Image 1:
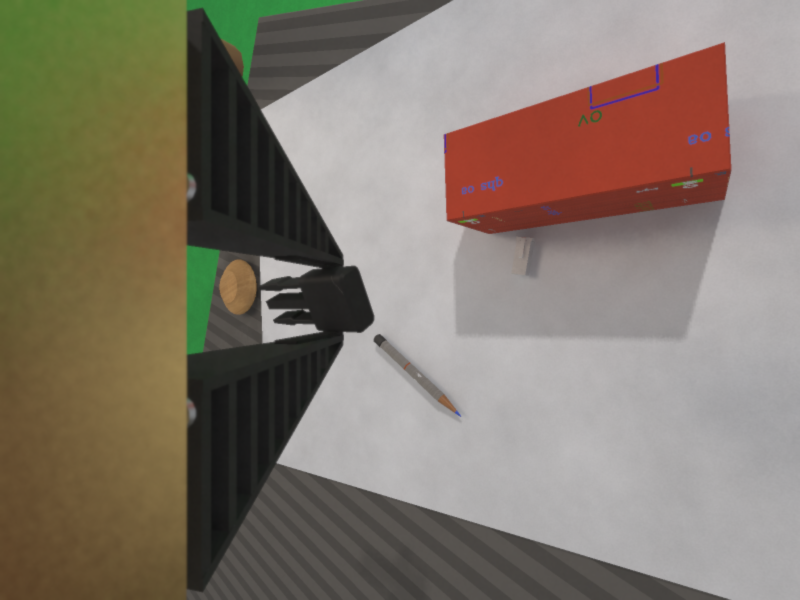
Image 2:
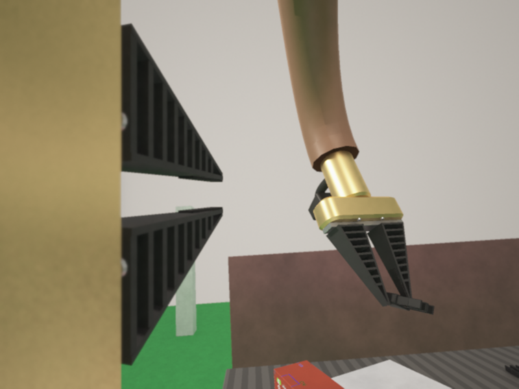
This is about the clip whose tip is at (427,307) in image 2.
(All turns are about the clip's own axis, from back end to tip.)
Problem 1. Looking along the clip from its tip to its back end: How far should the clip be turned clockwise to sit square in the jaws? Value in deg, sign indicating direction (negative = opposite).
-26
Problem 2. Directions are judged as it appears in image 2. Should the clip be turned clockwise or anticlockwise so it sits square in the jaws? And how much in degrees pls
Anticlockwise, 26°
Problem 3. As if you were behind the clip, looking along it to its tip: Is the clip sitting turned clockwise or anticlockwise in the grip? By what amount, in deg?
Anticlockwise, 26°
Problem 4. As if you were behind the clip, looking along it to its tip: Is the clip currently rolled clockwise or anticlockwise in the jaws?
Anticlockwise
